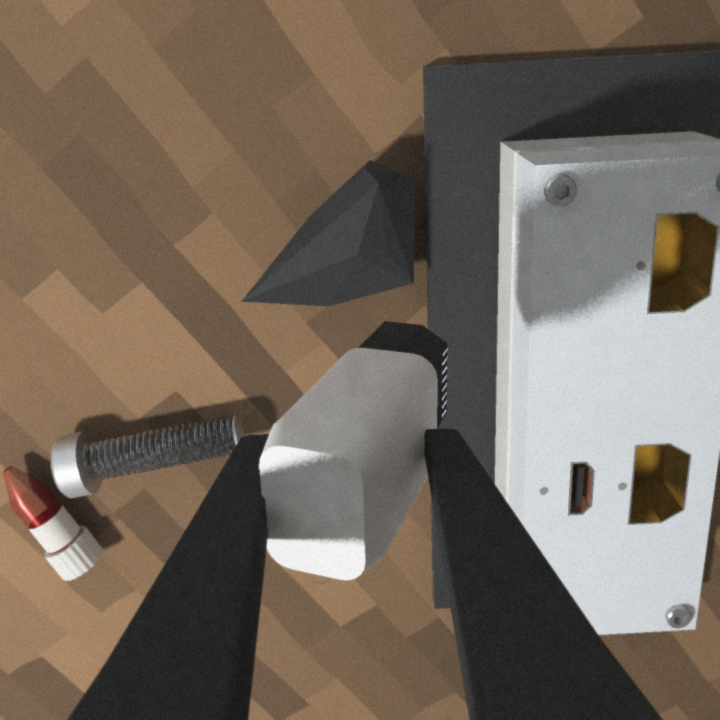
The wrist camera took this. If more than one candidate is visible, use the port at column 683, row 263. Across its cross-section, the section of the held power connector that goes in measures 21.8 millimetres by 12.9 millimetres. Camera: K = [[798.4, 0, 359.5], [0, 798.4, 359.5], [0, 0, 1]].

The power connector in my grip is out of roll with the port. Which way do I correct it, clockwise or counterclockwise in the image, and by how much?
Counterclockwise, by 1.5°.
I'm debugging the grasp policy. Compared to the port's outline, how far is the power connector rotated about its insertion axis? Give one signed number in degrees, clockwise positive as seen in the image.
1.5°
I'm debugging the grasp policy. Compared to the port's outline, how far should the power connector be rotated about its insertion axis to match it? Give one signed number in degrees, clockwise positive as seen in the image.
-1.5°
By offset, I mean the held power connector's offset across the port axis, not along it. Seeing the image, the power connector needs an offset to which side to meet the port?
The right
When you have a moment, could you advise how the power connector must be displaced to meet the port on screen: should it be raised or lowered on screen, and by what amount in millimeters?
Raised, 15.5 mm
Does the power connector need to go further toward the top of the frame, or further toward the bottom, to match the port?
Further toward the top
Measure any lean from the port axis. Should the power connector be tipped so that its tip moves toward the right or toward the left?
Its tip should move toward the left.
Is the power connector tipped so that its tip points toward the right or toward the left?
Its tip points toward the right.
